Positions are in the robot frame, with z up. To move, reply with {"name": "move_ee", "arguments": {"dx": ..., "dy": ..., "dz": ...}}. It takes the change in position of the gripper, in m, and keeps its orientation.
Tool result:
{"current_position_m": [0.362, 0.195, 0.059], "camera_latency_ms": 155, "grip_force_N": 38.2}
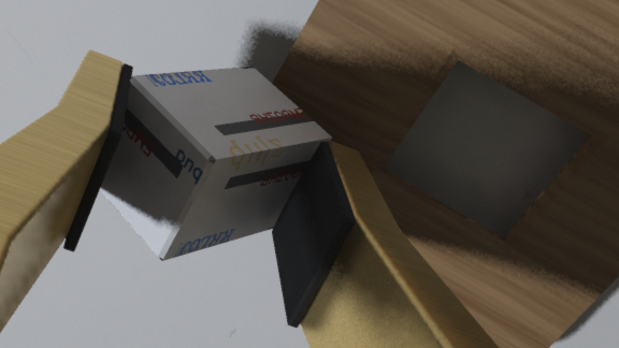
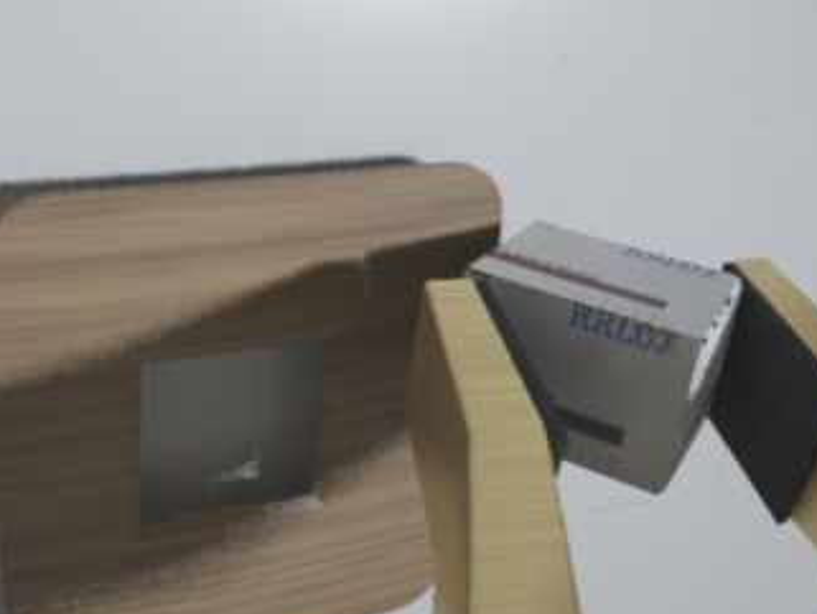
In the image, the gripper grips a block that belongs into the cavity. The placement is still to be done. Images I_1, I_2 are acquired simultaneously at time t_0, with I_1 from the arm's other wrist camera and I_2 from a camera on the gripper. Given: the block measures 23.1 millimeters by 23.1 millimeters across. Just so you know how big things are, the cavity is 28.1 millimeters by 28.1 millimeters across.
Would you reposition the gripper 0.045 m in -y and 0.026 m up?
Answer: {"name": "move_ee", "arguments": {"dx": 0.000, "dy": -0.045, "dz": 0.026}}
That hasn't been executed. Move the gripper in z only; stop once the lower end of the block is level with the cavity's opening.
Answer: {"name": "move_ee", "arguments": {"dx": 0.000, "dy": 0.000, "dz": -0.007}}
